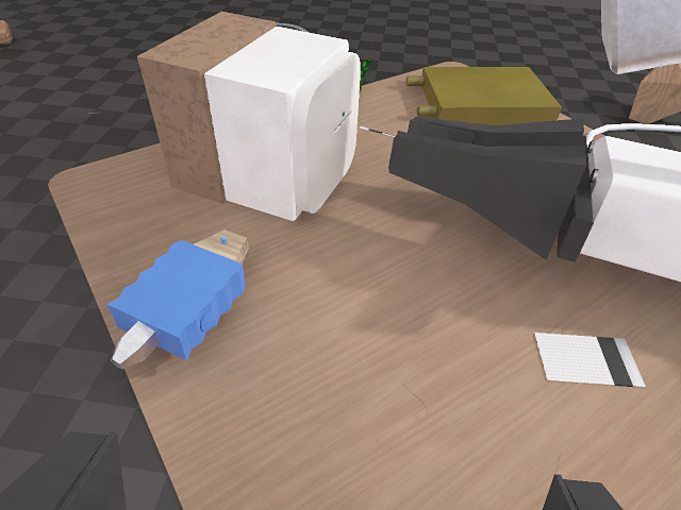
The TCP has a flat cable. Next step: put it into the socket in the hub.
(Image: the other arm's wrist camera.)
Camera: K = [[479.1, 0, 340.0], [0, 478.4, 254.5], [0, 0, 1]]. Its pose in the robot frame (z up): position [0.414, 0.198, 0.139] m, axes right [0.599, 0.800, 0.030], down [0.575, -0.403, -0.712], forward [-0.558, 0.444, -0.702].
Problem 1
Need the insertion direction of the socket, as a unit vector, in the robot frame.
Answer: [-0.87, -0.50, 0.00]
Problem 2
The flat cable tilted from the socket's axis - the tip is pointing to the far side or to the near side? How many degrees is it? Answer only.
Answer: far side, 1 degree
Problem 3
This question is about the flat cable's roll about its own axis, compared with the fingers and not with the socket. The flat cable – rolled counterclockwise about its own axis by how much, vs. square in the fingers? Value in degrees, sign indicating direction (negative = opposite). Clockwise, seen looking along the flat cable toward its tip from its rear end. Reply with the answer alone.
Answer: -19
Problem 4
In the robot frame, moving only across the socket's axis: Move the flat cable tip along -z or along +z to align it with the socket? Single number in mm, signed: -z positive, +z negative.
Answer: -1
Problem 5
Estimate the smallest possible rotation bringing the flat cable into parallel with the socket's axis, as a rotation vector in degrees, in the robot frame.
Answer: [1, -1, 2]
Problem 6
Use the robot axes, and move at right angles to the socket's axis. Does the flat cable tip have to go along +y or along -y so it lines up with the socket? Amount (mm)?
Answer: 0 mm
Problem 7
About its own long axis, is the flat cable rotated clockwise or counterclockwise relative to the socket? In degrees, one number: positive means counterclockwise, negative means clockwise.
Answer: -31
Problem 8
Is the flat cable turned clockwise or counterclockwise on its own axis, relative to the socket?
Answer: clockwise
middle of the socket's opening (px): (342, 121)
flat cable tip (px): (366, 128)
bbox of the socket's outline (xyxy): [333, 110, 351, 133]
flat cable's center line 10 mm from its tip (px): (387, 134)
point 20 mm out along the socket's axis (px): (385, 132)
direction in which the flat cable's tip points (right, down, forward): [-0.90, -0.33, 0.27]
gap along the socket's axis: 11 mm
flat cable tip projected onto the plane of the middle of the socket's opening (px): (343, 122)
